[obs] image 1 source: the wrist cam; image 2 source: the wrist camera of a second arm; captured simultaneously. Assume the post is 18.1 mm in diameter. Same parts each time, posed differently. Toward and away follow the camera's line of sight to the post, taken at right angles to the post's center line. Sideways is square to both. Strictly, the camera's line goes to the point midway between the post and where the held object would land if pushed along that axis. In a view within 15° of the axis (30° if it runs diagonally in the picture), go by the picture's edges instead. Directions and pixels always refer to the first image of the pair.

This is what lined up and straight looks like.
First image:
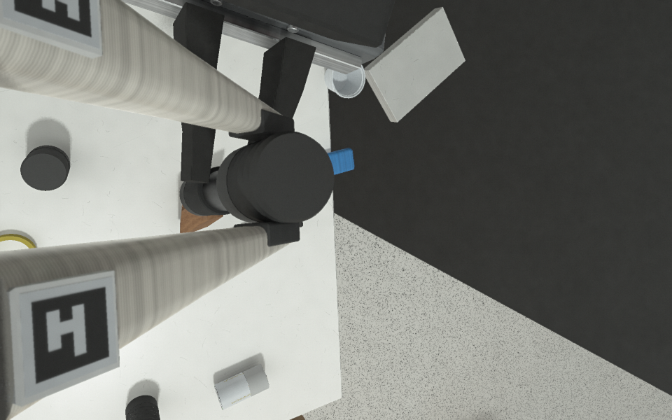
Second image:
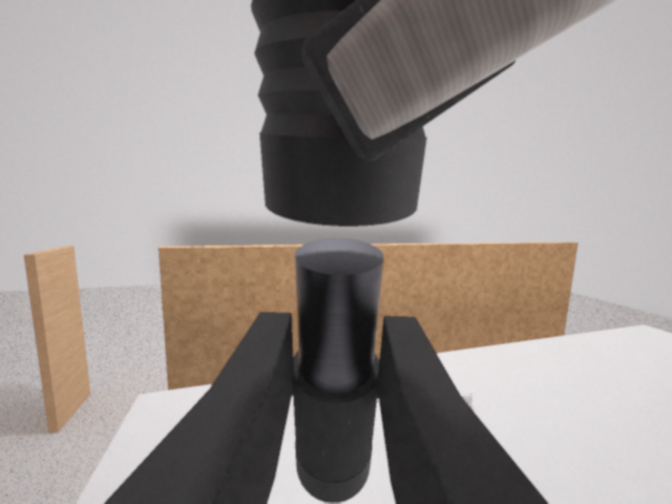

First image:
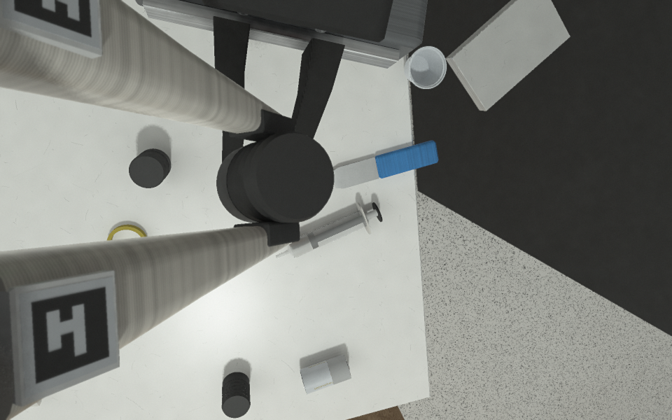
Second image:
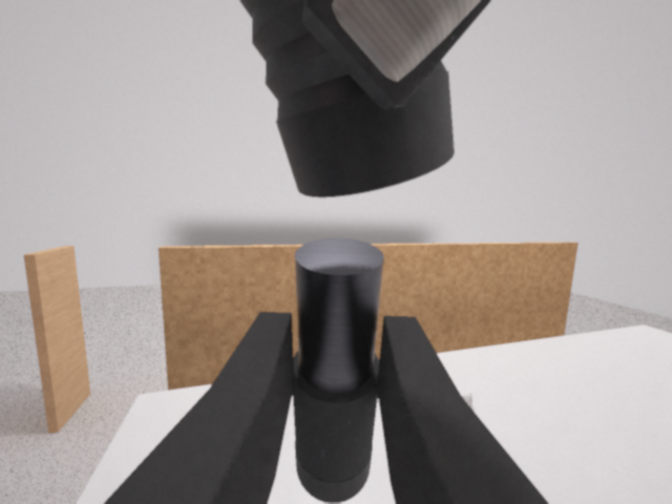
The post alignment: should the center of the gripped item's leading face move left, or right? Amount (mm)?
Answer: right, 5.6 mm
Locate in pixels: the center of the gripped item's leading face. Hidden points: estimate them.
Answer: (254, 184)
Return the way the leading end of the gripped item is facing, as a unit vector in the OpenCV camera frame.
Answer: [-0.51, 0.02, 0.86]

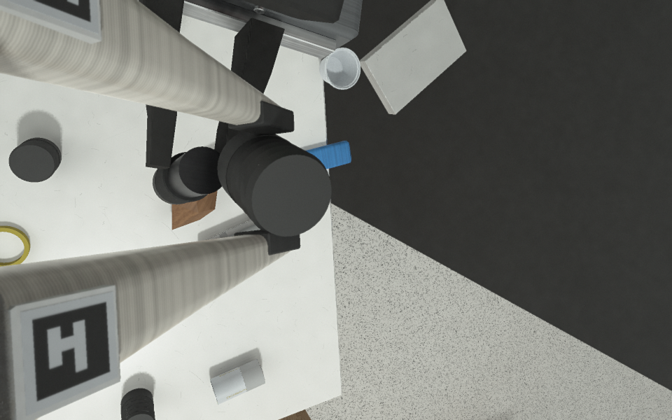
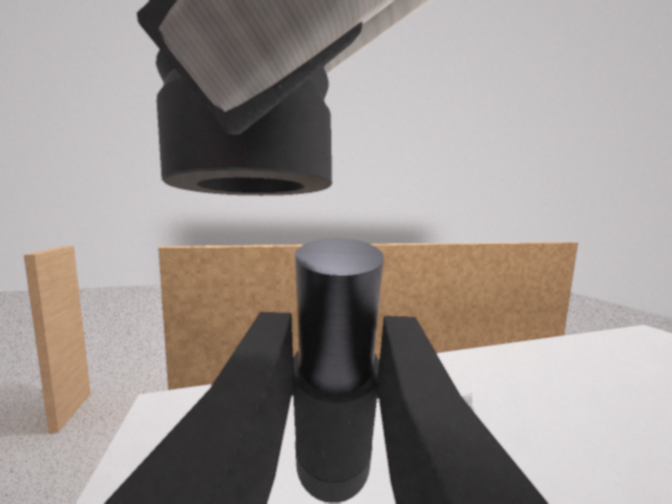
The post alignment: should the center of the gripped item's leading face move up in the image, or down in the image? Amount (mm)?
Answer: up, 5.6 mm
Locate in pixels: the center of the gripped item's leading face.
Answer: (255, 167)
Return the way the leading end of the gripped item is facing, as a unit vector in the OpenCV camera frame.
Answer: [-0.46, -0.33, 0.83]

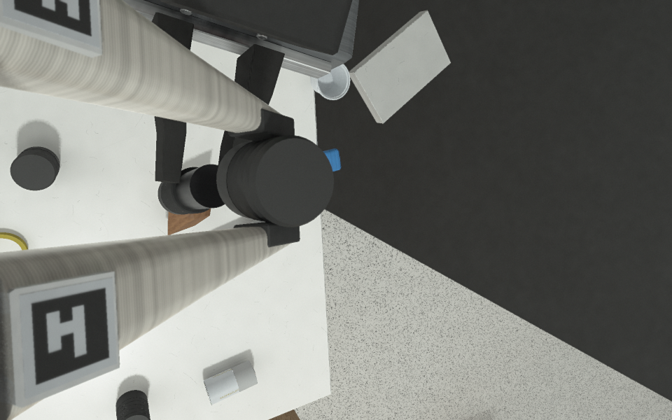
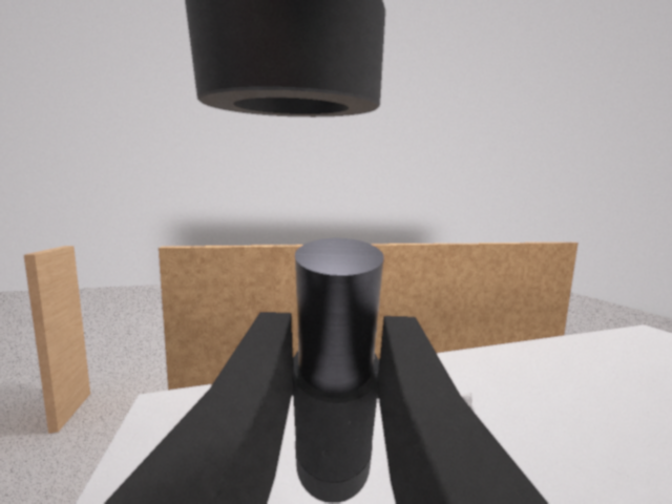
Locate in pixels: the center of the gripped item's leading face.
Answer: (254, 180)
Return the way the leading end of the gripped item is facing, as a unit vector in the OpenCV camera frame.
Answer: [-0.51, -0.07, 0.86]

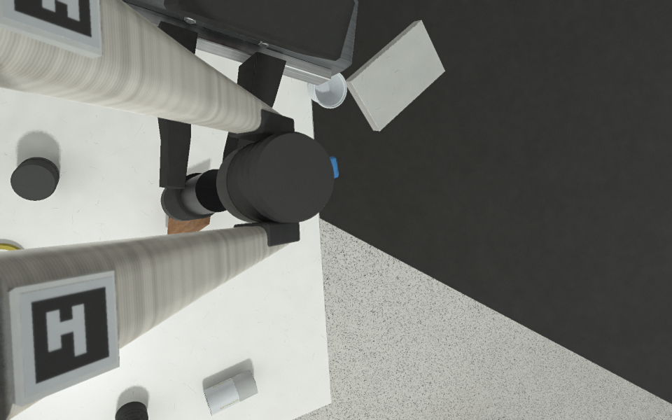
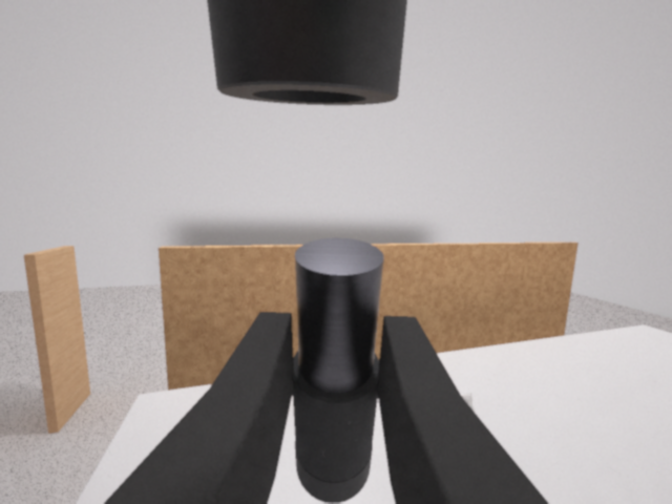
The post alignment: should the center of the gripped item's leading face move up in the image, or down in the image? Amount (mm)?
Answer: up, 1.5 mm
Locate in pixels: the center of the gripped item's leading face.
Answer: (254, 184)
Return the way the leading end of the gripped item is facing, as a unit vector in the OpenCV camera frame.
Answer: [-0.51, 0.02, 0.86]
